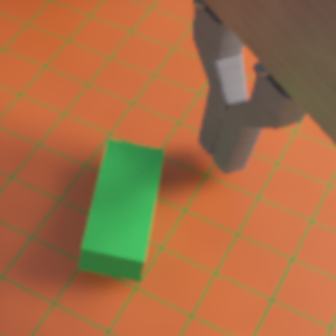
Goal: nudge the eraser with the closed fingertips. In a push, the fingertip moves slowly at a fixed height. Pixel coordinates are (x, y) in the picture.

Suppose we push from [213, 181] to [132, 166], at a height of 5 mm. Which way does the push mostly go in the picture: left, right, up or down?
left

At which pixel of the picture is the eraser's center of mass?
[123, 207]

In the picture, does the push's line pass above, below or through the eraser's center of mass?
Above it

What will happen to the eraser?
It slides, and turns counterclockwise by about 30° (seen from above).
